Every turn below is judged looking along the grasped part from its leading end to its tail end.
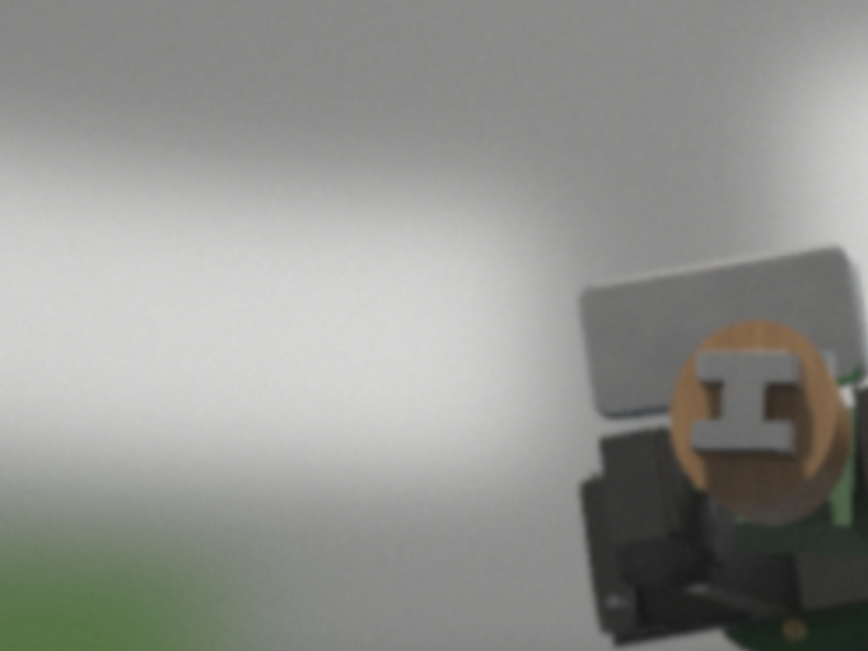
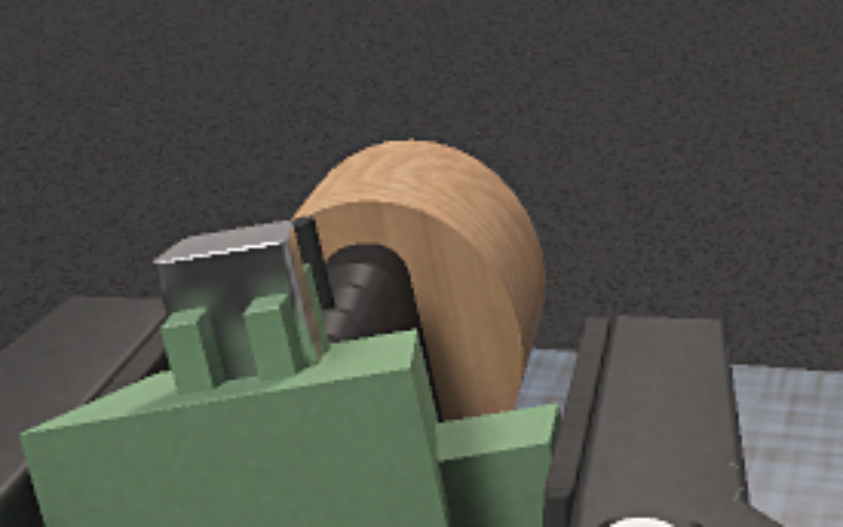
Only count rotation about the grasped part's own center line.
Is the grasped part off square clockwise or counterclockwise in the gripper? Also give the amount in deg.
12° clockwise
